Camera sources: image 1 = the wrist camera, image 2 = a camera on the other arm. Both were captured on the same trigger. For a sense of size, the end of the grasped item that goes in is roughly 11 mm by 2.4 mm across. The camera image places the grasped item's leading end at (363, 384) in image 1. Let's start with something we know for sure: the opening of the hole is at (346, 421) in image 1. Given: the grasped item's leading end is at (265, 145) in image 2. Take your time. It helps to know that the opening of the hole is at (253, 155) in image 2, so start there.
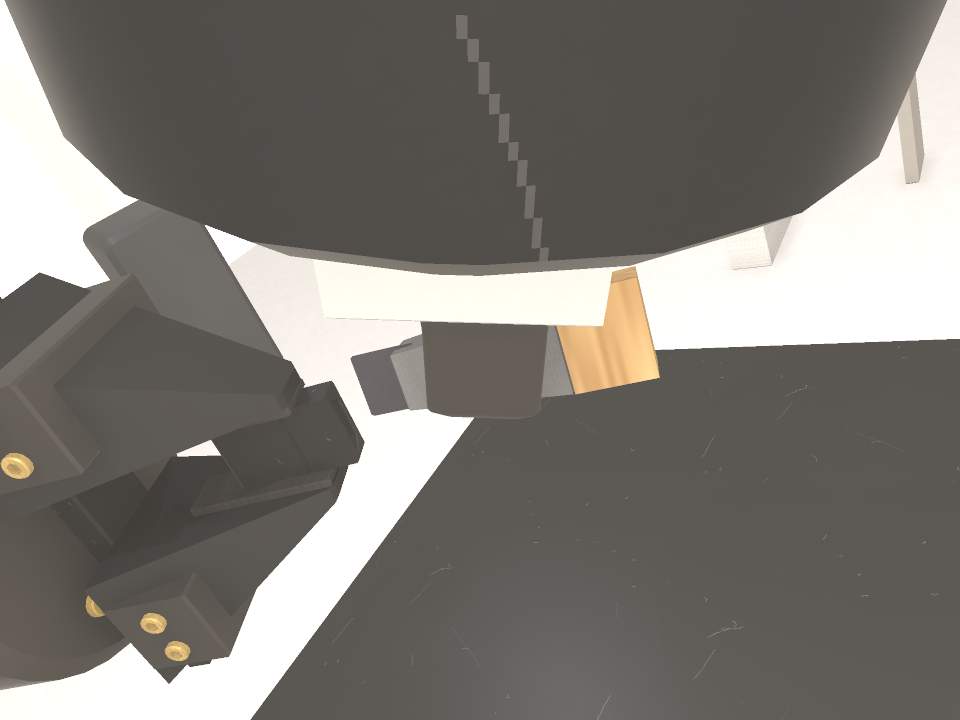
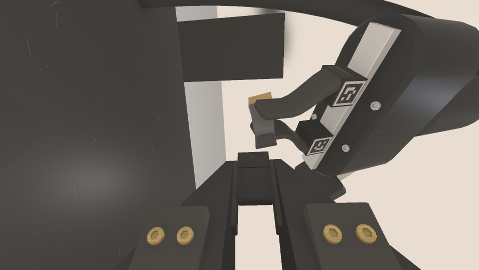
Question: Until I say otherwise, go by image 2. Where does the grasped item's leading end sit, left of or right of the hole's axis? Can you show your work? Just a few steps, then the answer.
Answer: Tip at (265, 145), hole at (253, 155)
Gap along the axis ≈ 6.1 mm
Pushed straight in, it lands at (266, 155)
Its miss has a component of 13.8 px right
Scale that way ≈ 2.09 px/mm
Offset = 13.8 / 2.09 = 6.6 mm
Answer: right
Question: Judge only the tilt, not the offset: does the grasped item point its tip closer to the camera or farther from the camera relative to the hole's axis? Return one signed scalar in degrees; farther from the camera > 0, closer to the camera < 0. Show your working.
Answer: Tip at (265, 145)
30 mm back along its center line: (262, 112)
If it were straight, that would be at (261, 110)
The difference has a component of 2.6 px farther from the camera
At about 1.29 px/mm, that's 2.6 / 1.29 = 2.0 mm
Its back end leans asin(2.0 / 30) = 4° that way, so its tip points closer to the camera
Answer: -4
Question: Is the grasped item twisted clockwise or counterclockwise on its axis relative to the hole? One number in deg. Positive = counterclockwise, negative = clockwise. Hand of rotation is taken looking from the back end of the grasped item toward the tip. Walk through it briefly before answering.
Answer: Across its tip, its midline runs from (255, 147) to (275, 143)
Matched to the hole, that would run from (255, 146) to (276, 145)
So it's rolled about 12° clockwise
Answer: -12
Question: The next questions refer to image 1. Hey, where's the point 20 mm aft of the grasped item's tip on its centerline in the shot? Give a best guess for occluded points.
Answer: (475, 359)
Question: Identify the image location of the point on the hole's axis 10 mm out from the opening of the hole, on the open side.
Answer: (399, 408)
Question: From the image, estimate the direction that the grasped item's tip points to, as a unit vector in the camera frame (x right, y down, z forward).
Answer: [-0.94, 0.21, 0.27]
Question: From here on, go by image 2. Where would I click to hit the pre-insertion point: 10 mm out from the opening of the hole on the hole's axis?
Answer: (252, 140)
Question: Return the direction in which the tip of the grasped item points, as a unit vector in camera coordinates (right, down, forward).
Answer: [-0.03, 0.64, -0.76]
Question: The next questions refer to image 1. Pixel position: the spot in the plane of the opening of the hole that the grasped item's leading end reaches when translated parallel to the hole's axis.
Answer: (330, 392)
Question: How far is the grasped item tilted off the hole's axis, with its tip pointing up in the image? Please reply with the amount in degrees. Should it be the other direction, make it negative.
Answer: 2
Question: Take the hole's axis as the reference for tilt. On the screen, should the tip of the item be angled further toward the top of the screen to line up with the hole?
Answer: No
